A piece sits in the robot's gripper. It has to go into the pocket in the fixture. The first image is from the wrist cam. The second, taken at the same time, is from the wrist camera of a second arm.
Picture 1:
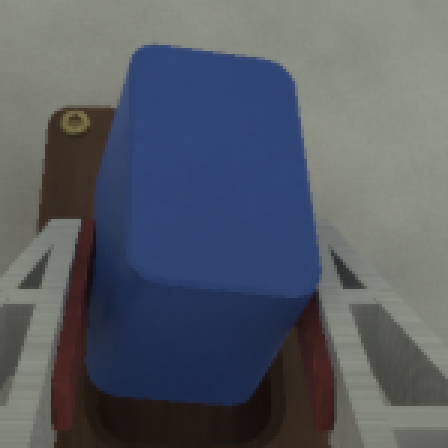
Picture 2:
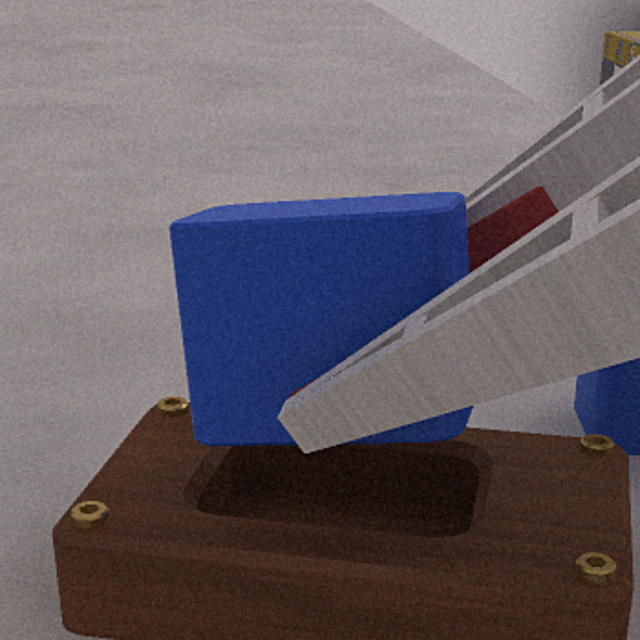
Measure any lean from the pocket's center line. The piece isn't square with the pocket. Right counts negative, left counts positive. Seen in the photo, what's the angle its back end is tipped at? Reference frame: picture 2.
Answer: 5°

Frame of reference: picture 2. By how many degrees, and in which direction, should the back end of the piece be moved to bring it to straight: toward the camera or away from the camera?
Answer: 10°, toward the camera

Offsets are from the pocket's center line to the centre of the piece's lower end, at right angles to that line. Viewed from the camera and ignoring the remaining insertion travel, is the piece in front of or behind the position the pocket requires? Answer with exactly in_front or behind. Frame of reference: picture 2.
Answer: in_front
